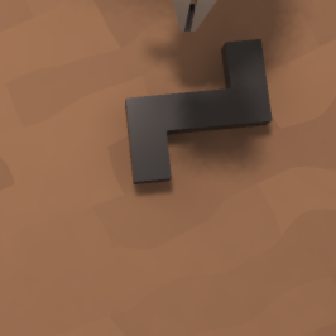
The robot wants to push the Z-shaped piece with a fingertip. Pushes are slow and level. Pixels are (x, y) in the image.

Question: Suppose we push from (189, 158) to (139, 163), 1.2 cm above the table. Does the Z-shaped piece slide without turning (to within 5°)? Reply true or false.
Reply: false
